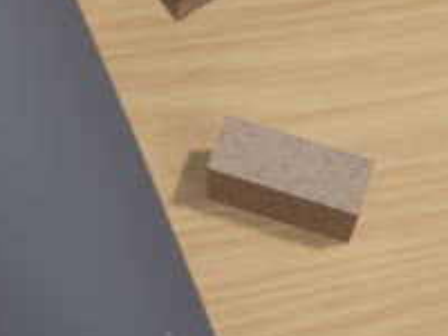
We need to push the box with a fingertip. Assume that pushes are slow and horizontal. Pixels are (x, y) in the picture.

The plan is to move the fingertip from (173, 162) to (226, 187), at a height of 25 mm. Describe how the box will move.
It slides, and turns counterclockwise by about 10° (seen from above).
